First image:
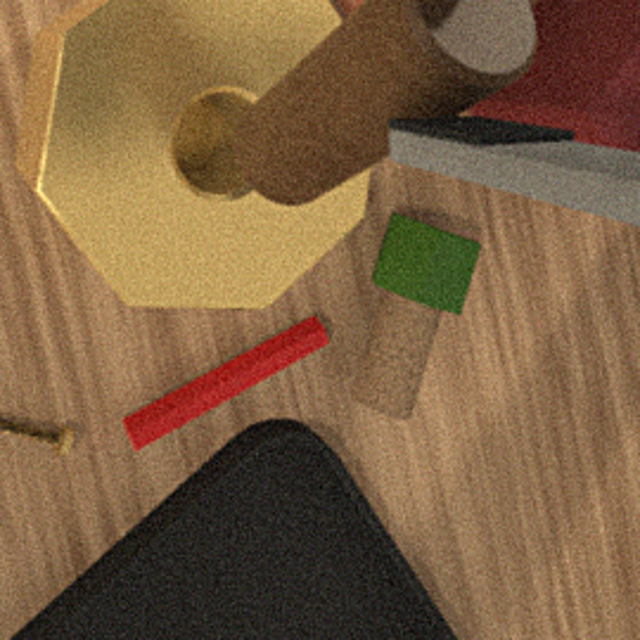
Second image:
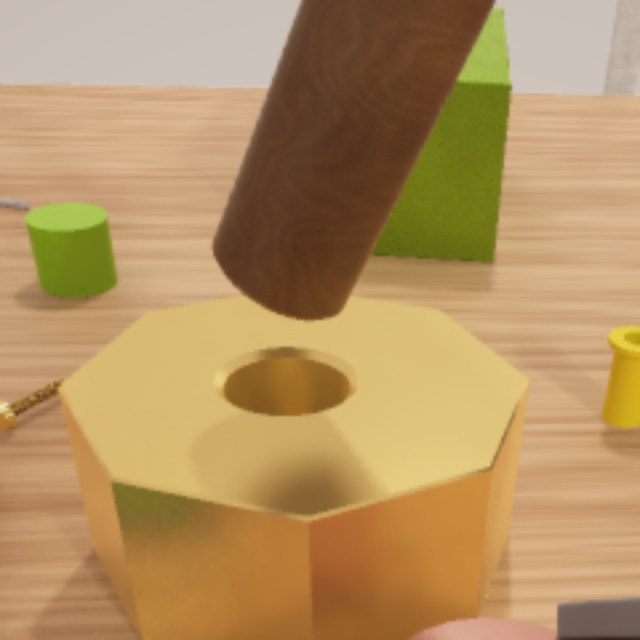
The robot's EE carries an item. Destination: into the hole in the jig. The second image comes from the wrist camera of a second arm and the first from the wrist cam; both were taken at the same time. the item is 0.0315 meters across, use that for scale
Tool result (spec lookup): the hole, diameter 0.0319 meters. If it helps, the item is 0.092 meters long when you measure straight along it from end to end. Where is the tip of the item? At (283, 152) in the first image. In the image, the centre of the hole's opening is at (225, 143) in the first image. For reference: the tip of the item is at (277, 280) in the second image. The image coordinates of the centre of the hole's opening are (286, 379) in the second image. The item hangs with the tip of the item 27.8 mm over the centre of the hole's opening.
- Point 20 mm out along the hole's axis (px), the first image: (250, 152)
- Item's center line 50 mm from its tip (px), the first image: (370, 87)
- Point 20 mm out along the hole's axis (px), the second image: (283, 301)
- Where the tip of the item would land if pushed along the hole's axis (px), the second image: (283, 392)
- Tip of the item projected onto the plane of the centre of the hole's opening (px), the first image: (245, 140)
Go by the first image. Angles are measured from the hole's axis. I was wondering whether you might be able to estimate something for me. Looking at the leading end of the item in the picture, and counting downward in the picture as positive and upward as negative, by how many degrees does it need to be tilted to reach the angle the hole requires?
-24°
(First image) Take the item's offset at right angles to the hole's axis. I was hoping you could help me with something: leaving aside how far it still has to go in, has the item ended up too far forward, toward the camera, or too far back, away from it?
back
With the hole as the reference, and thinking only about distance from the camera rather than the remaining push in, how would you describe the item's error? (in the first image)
Further from the camera than the target
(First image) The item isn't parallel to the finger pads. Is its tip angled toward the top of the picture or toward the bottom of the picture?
Down
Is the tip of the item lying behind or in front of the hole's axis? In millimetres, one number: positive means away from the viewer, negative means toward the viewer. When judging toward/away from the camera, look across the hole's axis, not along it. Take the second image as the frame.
-6.6
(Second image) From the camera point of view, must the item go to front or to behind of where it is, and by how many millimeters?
To behind, 6.6 mm
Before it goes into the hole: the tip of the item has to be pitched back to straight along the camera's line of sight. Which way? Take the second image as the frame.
Toward the lens
